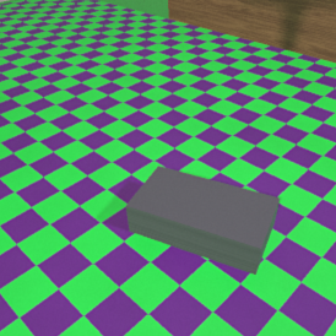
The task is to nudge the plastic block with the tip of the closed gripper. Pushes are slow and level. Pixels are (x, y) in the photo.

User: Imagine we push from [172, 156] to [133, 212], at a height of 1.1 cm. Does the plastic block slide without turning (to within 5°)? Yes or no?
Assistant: No
